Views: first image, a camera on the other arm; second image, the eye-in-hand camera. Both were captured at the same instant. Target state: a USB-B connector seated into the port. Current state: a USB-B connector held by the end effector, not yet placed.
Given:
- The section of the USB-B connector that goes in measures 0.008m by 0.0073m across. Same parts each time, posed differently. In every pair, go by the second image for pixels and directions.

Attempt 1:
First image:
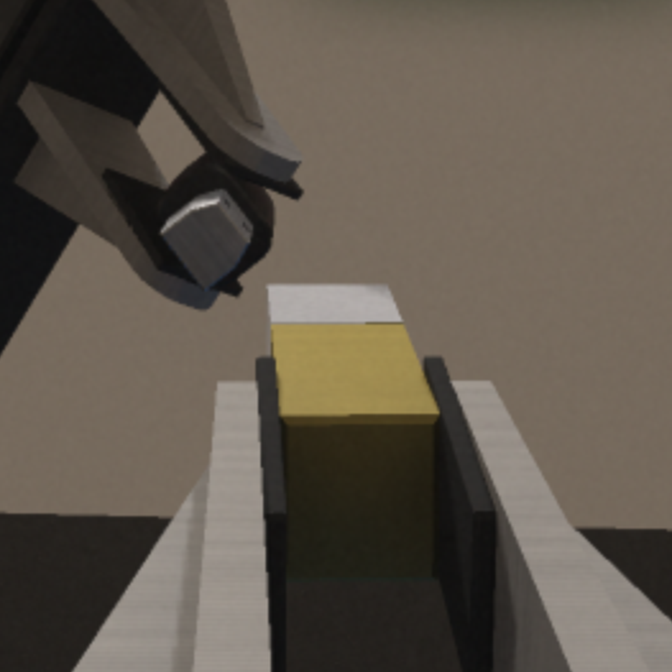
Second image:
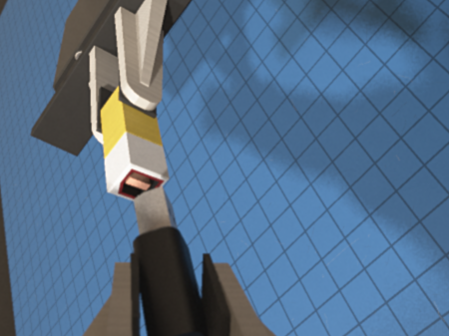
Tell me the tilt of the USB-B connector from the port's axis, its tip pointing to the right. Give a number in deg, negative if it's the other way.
-1

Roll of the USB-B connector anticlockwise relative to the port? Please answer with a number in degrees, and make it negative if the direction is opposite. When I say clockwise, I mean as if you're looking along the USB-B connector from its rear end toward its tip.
-38

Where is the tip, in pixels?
[152, 200]

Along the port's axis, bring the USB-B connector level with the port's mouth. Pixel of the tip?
[143, 148]

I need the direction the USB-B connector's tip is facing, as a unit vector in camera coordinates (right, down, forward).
[-0.15, -0.67, 0.73]

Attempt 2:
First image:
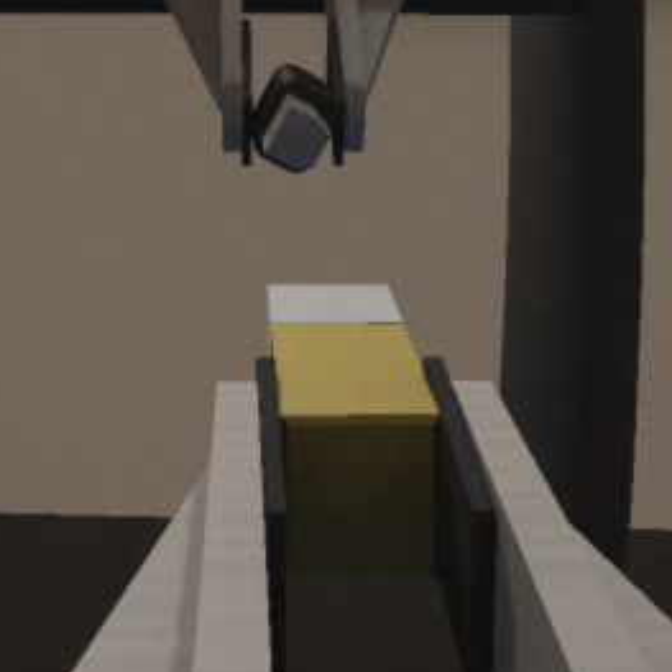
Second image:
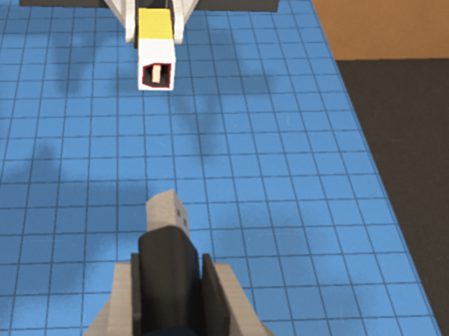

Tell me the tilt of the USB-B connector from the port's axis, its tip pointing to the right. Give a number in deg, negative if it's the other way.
0

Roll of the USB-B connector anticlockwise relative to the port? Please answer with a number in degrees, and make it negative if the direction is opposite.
+28

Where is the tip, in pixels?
[165, 203]

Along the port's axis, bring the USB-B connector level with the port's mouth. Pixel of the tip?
[156, 52]

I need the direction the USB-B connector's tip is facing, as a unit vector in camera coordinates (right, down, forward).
[-0.02, -0.61, 0.79]

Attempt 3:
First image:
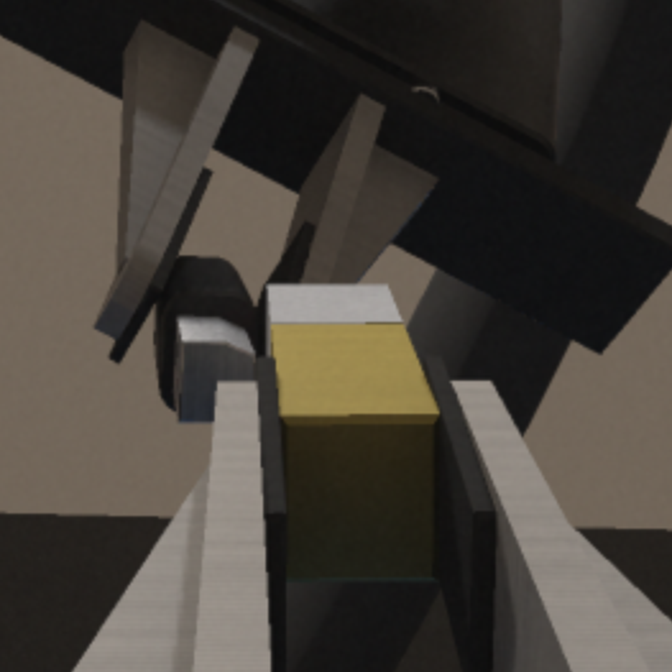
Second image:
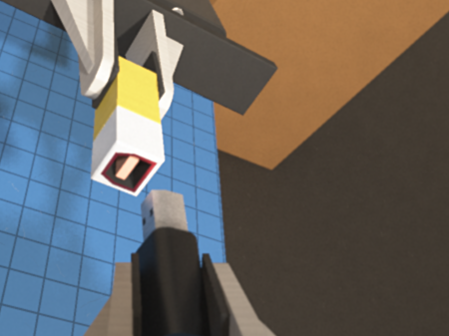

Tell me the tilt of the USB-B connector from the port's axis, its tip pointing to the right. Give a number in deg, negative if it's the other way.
-2

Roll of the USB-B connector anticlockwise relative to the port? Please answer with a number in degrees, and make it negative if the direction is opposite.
+3

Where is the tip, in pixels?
[160, 200]

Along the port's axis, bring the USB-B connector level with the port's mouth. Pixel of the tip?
[159, 198]

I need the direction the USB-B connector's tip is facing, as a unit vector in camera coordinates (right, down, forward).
[-0.07, -0.67, 0.74]

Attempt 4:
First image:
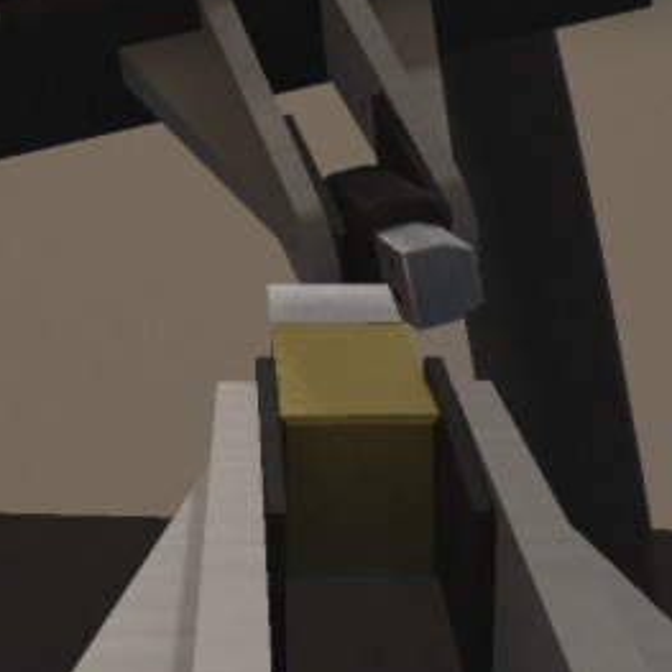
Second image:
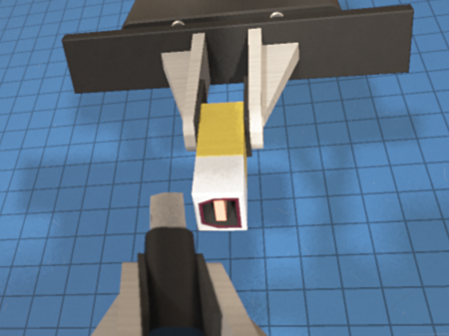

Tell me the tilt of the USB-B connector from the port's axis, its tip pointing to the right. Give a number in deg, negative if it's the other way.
-9

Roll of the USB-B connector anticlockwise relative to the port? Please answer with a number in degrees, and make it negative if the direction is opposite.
-12

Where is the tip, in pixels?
[165, 203]

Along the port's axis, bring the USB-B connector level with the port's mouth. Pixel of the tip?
[166, 197]

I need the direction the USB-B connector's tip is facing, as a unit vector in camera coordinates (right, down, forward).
[-0.02, -0.61, 0.79]
